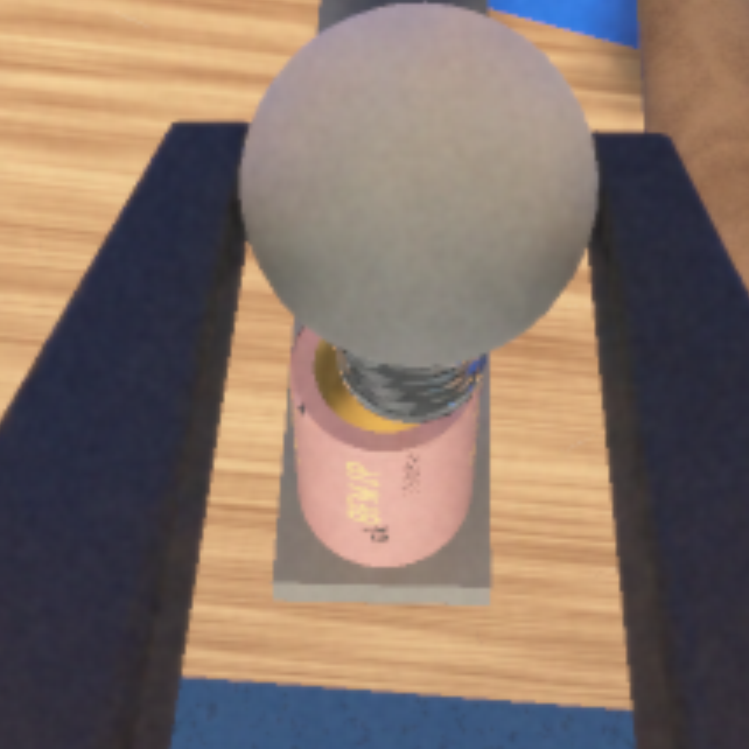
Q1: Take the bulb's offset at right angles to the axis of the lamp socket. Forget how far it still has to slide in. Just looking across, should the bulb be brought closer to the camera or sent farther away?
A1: farther away
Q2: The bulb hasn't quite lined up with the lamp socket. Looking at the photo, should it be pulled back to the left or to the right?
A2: It should be pulled back to the left.
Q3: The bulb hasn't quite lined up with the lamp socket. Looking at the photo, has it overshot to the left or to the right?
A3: It has overshot to the right.
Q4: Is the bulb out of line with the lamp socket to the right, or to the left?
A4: right
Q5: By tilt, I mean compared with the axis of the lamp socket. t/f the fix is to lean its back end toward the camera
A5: false
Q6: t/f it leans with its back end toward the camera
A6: true
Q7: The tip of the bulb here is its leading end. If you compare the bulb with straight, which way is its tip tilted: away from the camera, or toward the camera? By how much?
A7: Away from the camera, 4 degrees
